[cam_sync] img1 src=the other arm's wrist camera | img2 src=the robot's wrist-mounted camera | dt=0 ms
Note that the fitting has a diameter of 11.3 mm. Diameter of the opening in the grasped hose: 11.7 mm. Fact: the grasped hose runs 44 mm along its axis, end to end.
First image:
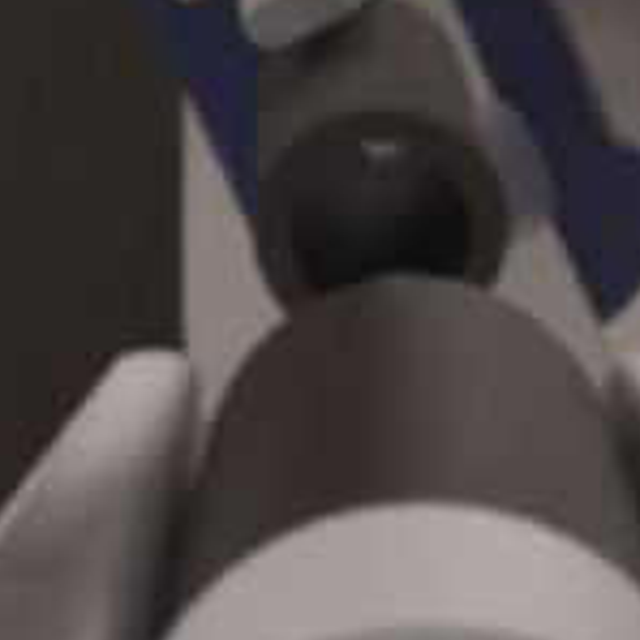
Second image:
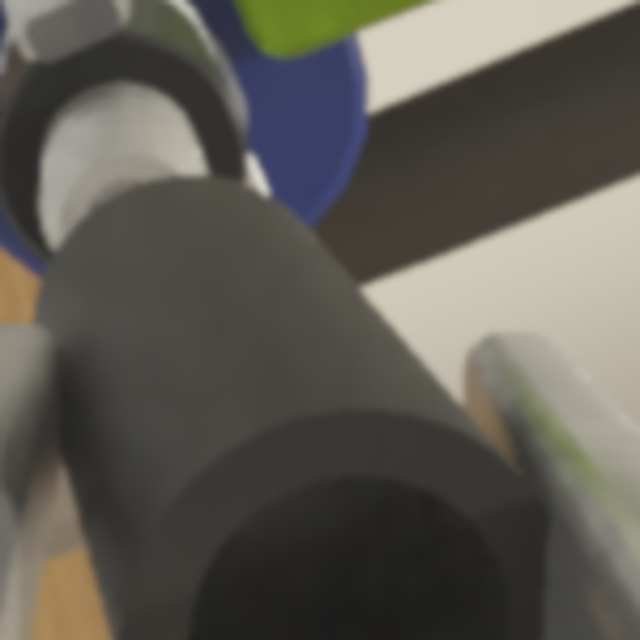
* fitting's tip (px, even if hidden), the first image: (404, 357)
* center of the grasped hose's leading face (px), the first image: (380, 232)
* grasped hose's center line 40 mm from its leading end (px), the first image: (363, 101)
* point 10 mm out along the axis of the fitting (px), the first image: (402, 315)
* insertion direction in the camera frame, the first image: [-0.02, 0.19, -0.98]
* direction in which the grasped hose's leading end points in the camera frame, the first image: [0.01, 0.26, -0.97]
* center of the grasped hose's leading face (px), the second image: (187, 326)
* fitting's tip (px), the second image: (130, 222)
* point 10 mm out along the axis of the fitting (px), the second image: (135, 257)
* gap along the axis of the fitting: 25.1 mm
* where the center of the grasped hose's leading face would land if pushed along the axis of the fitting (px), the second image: (165, 228)
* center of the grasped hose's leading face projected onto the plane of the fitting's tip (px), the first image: (381, 324)

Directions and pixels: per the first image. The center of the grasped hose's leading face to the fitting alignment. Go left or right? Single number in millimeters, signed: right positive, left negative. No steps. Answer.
1.3

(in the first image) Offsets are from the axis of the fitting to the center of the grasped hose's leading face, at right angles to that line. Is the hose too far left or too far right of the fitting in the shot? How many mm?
Left, 1.3 mm

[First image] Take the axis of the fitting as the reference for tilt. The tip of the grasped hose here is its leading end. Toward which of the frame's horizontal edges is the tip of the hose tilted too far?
Toward the bottom edge

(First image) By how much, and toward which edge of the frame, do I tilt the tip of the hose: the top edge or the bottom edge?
4° toward the top edge

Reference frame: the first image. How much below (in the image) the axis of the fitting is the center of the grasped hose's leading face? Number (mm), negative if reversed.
-1.9

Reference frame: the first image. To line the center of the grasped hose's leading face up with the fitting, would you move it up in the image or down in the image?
down

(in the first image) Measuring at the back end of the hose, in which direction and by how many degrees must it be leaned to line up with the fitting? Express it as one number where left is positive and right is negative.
-2°
